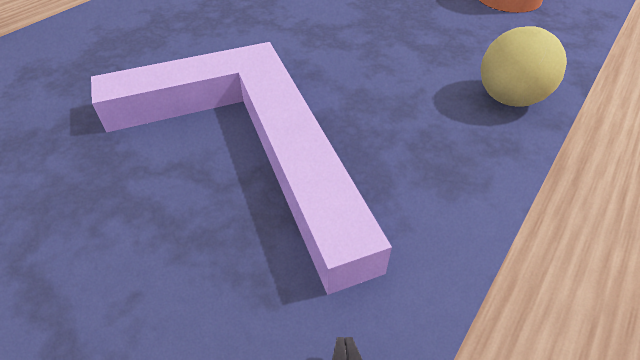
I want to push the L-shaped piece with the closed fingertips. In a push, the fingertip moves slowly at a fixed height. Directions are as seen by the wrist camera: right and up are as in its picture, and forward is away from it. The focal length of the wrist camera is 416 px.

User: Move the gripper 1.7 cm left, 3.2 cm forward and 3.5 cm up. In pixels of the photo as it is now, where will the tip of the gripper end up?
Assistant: (298, 234)

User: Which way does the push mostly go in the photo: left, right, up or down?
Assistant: up

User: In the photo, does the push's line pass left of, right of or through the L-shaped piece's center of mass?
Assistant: Through it

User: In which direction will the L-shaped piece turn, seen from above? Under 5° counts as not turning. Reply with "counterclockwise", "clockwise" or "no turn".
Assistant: no turn

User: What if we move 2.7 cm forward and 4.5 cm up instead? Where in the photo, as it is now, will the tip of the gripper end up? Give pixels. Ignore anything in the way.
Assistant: (340, 211)
